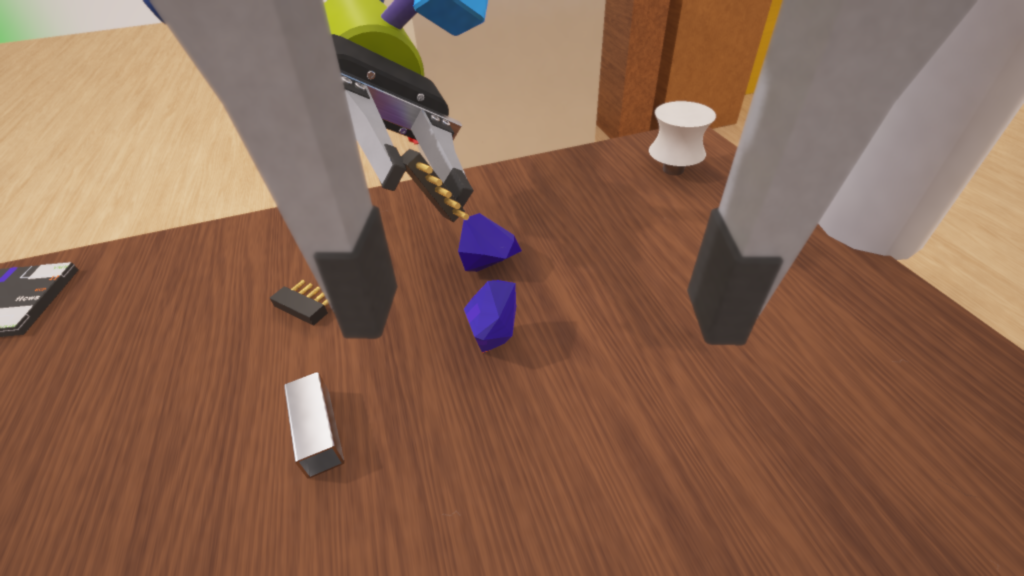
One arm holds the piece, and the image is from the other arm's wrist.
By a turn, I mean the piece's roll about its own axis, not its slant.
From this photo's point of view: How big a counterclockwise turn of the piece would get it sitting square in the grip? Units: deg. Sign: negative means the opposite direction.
+31
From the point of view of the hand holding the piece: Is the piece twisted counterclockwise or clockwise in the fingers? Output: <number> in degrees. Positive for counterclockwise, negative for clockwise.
+31
